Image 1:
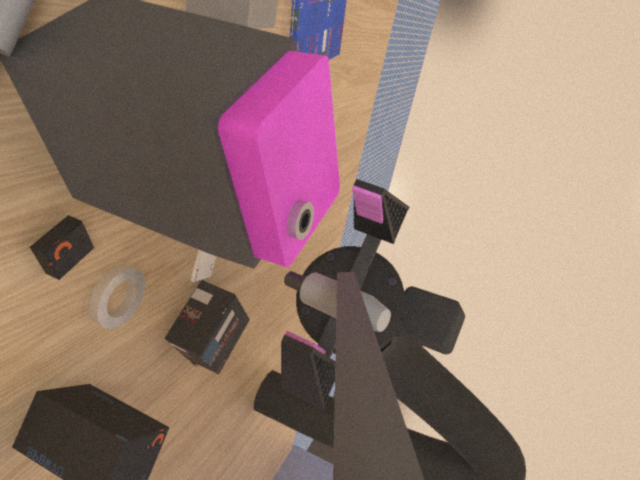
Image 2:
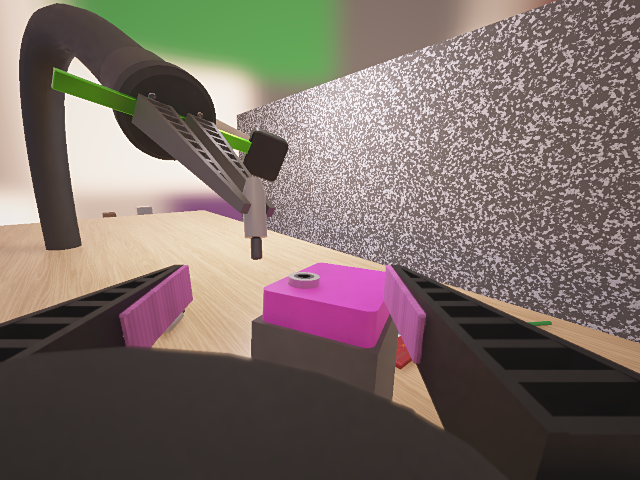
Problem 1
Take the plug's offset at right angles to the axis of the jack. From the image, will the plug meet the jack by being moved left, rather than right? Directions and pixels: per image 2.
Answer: No

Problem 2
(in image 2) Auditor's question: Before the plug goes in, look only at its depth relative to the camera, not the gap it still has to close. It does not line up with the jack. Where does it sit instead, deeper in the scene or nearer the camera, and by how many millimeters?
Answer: Deeper in the scene, 9.2 mm

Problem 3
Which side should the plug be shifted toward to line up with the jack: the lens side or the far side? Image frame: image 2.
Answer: the lens side

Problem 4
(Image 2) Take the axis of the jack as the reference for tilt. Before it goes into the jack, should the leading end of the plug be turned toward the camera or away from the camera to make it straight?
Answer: away

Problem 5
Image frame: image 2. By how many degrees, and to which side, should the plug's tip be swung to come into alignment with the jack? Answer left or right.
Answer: 5 degrees, left
